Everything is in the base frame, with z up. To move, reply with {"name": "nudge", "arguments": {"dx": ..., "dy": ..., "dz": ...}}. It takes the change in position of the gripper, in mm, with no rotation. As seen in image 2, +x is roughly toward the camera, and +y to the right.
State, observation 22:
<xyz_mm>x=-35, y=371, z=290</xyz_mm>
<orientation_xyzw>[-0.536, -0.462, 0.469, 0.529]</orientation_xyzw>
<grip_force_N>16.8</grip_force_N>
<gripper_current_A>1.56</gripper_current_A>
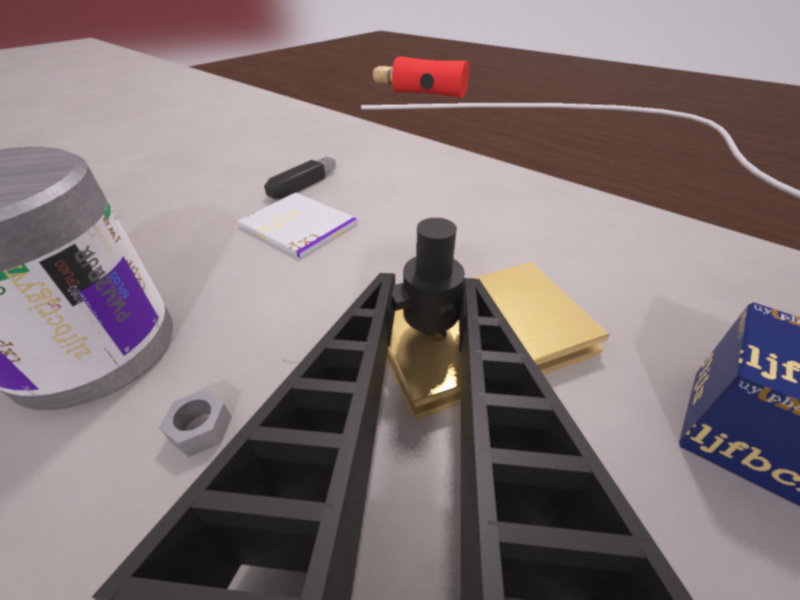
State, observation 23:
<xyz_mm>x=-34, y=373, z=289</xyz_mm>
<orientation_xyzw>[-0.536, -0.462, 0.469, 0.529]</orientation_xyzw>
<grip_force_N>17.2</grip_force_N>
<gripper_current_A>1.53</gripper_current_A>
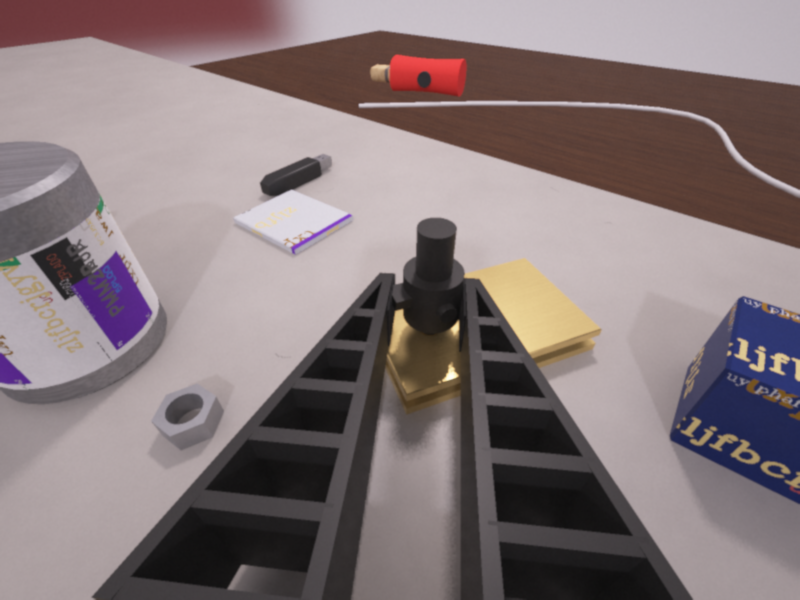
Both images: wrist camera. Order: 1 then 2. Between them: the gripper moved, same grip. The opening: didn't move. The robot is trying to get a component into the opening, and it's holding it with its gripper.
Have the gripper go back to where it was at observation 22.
{"name": "nudge", "arguments": {"dx": -1, "dy": -2, "dz": 1}}

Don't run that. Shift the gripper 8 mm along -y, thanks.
{"name": "nudge", "arguments": {"dx": 0, "dy": -8, "dz": 0}}

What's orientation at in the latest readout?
[-0.536, -0.462, 0.469, 0.529]
